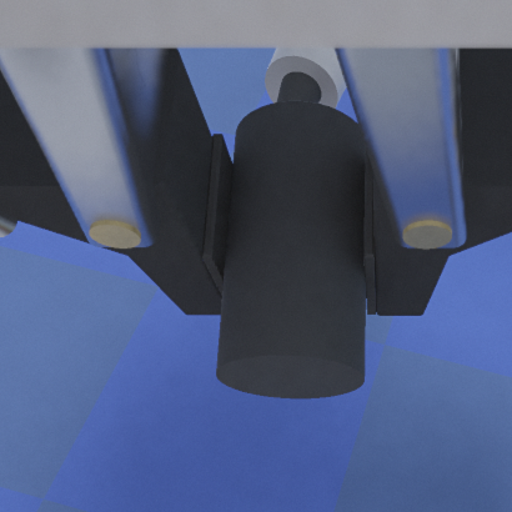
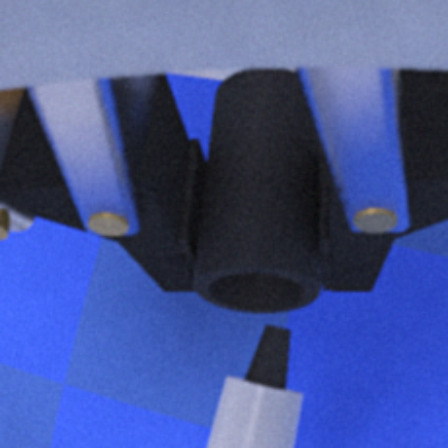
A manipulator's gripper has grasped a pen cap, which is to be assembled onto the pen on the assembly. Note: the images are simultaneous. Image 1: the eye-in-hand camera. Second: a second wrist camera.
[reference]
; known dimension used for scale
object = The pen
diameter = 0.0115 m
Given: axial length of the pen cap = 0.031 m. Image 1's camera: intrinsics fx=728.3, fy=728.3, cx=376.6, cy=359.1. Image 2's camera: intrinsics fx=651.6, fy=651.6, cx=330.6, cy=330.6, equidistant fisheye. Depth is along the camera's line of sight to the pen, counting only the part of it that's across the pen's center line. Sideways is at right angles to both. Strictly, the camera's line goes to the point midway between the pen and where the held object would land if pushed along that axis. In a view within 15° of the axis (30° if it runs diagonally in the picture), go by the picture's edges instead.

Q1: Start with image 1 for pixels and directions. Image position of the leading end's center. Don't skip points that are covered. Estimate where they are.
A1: (302, 142)
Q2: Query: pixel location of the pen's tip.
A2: (284, 126)
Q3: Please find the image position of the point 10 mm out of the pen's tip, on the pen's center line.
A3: (259, 178)
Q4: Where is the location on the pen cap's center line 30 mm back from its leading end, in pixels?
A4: (291, 368)
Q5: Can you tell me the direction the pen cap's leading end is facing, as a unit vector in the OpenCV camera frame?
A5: [0.01, -0.95, 0.32]
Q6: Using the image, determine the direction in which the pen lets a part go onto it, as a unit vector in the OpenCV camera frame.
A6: [0.23, -0.81, 0.54]
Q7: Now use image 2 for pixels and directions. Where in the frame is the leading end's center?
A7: (257, 292)
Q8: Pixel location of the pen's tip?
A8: (278, 327)
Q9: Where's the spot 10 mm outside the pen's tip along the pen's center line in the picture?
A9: (296, 253)
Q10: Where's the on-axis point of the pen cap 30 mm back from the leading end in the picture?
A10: (268, 108)
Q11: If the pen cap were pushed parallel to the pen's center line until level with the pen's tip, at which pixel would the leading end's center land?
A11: (250, 320)
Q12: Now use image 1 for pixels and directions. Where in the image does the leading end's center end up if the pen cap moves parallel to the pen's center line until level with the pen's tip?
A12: (310, 123)
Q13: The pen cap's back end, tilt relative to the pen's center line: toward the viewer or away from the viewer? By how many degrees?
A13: Away, 9°
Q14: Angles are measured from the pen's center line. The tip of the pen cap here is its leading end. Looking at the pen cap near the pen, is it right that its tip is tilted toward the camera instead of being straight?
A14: Yes
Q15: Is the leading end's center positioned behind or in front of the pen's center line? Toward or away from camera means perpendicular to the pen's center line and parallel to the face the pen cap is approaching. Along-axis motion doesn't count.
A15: In front
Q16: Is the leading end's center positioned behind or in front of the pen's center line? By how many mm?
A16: In front, 2.6 mm
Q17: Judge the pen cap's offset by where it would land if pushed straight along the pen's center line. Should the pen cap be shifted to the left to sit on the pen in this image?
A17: Yes
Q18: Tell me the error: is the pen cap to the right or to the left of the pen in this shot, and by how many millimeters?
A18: To the right, 2.8 millimeters
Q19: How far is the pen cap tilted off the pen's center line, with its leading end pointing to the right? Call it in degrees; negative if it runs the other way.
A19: -18
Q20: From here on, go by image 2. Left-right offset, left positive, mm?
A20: 3.8 mm
